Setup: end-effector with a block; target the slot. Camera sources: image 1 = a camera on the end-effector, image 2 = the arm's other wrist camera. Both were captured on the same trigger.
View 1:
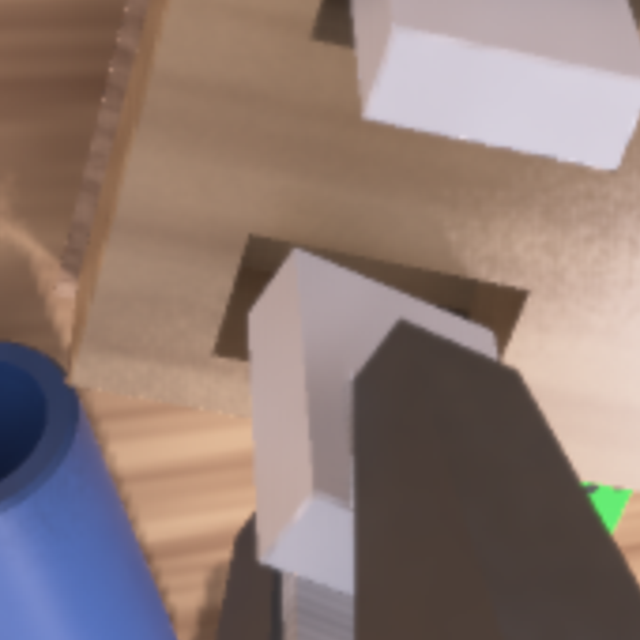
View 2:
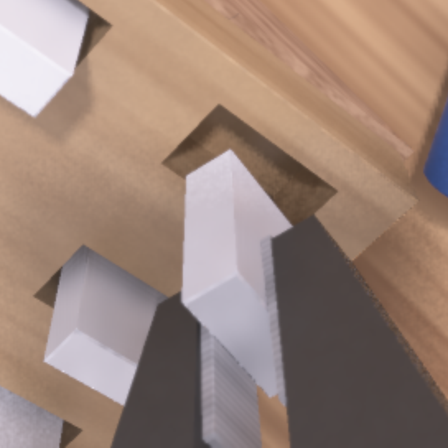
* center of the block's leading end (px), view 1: [370, 320]
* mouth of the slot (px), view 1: [369, 323]
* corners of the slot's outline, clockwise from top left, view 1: [248, 233], [530, 290], [482, 407], [211, 355]
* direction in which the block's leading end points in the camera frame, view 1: [-0.02, -0.55, 0.83]
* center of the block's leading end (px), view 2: [244, 205]
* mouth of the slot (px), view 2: [251, 177]
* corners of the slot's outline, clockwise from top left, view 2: [218, 103], [338, 191], [280, 245], [160, 163]
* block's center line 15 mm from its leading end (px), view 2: [249, 273]
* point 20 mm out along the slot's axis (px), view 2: [261, 268]
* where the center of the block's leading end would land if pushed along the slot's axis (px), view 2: [243, 192]
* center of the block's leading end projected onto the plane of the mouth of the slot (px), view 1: [368, 295]
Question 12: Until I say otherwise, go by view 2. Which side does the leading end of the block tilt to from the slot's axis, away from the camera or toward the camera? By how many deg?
1° away
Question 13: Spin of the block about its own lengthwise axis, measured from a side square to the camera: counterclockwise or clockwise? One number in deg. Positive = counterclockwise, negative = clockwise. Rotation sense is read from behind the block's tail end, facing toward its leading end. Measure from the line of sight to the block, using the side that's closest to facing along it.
30
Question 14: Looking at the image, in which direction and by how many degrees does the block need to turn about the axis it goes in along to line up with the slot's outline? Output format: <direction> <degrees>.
counterclockwise 15
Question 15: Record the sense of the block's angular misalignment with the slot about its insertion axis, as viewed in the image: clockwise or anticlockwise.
clockwise
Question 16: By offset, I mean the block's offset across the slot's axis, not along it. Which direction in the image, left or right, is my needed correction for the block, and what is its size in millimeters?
Right, 1.4 mm
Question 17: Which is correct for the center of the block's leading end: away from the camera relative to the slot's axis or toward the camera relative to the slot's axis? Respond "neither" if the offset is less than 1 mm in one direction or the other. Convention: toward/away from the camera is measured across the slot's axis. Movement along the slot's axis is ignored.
away
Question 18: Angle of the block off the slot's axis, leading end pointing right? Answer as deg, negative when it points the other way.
1
